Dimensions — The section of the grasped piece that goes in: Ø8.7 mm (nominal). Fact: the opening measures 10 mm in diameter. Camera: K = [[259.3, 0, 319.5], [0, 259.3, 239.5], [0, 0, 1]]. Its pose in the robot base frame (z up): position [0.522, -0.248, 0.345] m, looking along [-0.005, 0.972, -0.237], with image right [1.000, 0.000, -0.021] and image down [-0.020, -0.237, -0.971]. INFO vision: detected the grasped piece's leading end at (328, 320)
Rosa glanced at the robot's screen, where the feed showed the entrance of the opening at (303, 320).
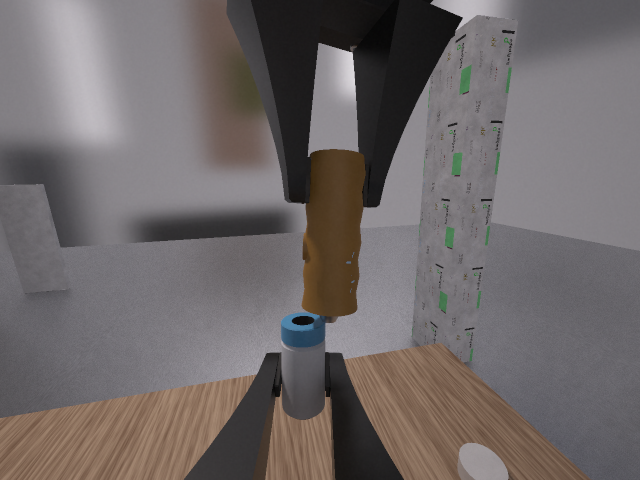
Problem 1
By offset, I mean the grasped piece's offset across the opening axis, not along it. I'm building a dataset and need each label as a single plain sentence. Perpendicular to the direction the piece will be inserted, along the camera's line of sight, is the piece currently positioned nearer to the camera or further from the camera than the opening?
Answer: It is positioned nearer to the camera.

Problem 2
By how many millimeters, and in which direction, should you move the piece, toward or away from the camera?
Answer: 3.1 mm away from the camera

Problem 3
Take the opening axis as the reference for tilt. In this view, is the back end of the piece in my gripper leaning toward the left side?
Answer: No

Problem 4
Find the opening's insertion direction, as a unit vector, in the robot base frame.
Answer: [-0.02, -0.14, -0.99]

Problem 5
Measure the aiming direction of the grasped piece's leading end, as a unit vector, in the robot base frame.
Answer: [-0.07, -0.15, -0.99]
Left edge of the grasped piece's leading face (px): (321, 320)
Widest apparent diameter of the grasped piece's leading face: 14 px
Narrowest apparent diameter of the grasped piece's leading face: 6 px
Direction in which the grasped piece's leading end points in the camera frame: [-0.05, 1.00, 0.09]
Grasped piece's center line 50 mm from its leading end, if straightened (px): (329, 200)
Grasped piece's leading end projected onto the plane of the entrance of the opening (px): (328, 323)
